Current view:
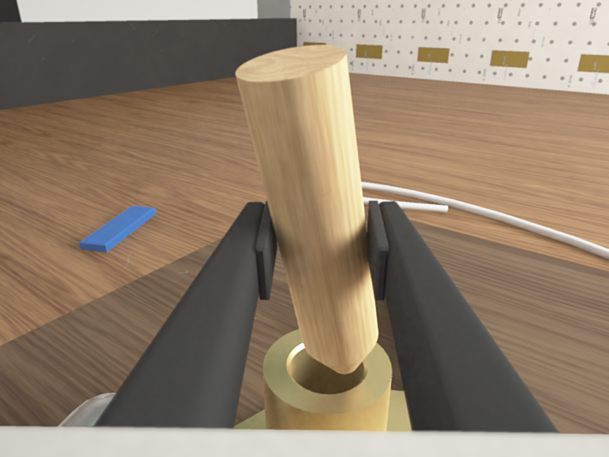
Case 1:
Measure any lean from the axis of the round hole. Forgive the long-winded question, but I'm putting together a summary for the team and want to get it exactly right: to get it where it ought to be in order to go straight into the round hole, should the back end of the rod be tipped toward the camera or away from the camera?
Away
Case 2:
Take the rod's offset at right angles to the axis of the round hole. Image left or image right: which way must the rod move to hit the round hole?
Image left
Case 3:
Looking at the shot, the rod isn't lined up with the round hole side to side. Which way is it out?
Right
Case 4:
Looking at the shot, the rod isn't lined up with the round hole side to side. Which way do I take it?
Left
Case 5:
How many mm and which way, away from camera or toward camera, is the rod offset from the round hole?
3.0 mm toward the camera.
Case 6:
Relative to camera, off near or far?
Near
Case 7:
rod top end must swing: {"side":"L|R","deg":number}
{"side":"R","deg":8.7}
